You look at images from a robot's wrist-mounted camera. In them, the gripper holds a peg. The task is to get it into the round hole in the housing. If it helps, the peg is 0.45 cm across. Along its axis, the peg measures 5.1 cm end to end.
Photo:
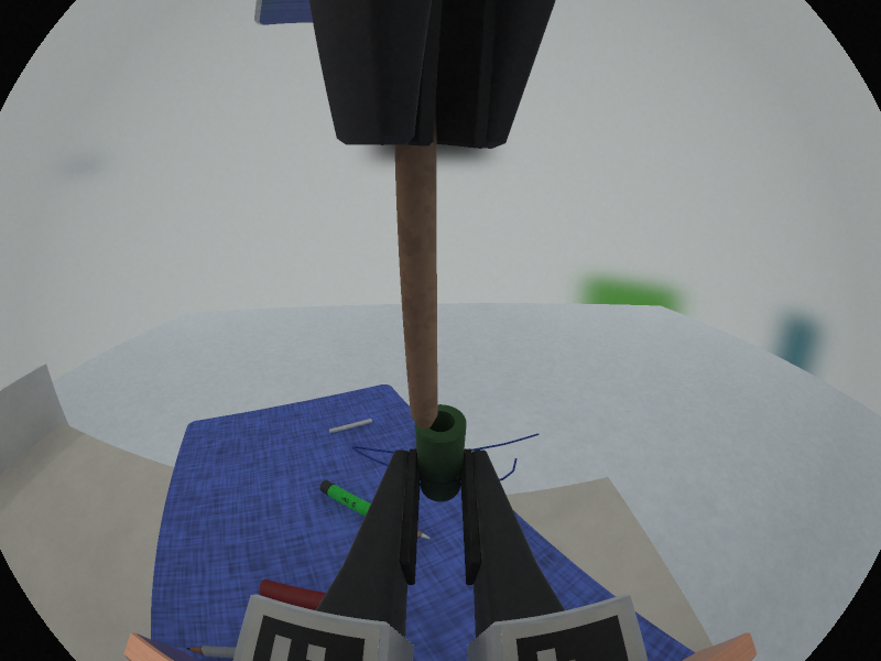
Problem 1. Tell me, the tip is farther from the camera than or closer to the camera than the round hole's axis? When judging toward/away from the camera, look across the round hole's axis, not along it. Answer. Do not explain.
Closer
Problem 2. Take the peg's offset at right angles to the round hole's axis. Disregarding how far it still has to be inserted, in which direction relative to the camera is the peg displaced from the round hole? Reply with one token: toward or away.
toward
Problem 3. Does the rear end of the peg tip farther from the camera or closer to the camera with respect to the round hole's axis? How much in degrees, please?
0°
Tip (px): (424, 423)
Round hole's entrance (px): (440, 421)
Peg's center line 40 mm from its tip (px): (415, 160)
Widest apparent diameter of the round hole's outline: 28 px
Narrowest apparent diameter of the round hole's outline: 21 px
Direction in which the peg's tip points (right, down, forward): [0.00, 0.85, 0.52]
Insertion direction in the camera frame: [0.00, 0.85, 0.52]
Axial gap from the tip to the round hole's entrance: 2 mm
